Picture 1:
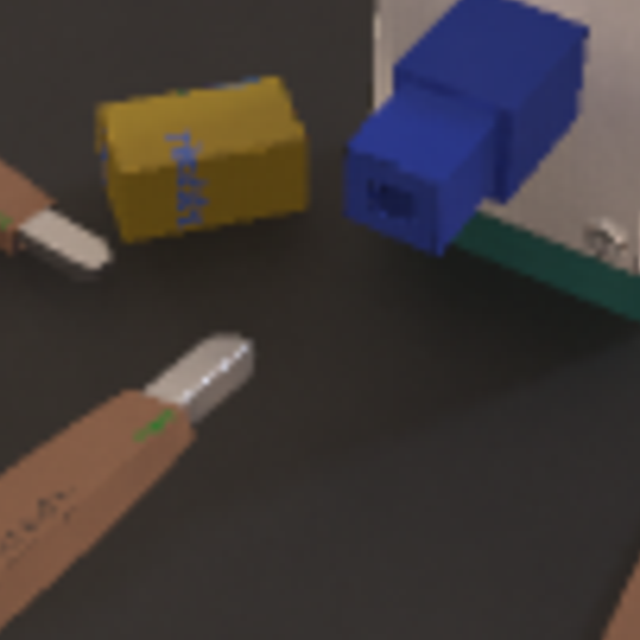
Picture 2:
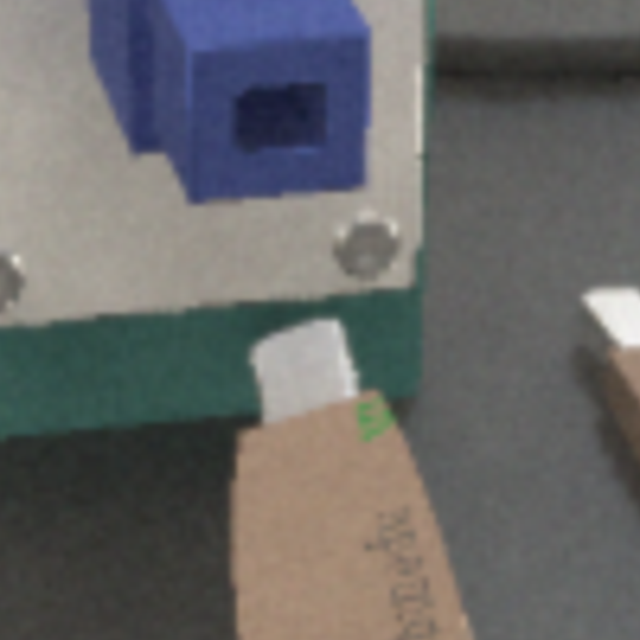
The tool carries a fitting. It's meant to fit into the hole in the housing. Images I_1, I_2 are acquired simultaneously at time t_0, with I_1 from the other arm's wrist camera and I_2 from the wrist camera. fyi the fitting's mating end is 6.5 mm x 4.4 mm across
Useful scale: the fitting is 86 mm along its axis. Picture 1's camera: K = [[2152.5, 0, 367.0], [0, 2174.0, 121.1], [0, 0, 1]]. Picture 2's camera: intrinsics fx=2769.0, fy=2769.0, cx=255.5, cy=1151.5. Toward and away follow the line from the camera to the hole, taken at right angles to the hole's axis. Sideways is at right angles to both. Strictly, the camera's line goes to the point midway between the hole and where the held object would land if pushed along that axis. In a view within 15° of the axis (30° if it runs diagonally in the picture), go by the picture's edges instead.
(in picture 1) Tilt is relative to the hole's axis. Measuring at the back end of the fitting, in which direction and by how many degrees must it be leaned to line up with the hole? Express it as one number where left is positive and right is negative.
-7°
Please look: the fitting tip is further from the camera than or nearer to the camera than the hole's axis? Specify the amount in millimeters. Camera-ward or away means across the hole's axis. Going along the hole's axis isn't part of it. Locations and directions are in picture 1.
further, 6.6 mm
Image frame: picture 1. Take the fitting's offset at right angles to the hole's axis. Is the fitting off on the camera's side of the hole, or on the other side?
the other side
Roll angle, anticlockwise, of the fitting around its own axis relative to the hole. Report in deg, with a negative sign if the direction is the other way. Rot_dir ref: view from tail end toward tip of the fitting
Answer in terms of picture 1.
17
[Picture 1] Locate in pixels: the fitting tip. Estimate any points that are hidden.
[242, 345]
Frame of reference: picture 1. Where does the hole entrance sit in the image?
[390, 201]
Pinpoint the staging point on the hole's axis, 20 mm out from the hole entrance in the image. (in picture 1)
[312, 289]
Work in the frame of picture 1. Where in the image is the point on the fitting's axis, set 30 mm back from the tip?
[77, 484]
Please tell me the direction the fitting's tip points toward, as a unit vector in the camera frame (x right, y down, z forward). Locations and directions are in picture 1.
[0.61, -0.47, 0.63]
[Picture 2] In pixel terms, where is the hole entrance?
[280, 120]
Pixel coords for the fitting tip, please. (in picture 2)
[299, 343]
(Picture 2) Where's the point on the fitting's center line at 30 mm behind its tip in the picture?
[338, 545]
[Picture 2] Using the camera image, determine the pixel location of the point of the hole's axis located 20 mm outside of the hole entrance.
[336, 221]
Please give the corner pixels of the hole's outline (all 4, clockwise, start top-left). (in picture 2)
[236, 92], [324, 85], [323, 147], [236, 155]
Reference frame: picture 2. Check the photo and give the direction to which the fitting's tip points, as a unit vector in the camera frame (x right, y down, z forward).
[-0.07, -0.65, 0.75]
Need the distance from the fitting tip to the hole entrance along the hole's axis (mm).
28.9 mm
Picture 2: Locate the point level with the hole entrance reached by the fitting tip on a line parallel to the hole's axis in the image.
[222, 187]
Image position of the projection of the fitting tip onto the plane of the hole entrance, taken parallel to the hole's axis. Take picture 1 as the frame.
[359, 217]
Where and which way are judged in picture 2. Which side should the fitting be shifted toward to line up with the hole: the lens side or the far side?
the lens side
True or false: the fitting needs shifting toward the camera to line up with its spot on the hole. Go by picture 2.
True
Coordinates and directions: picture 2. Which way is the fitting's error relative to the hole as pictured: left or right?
Left
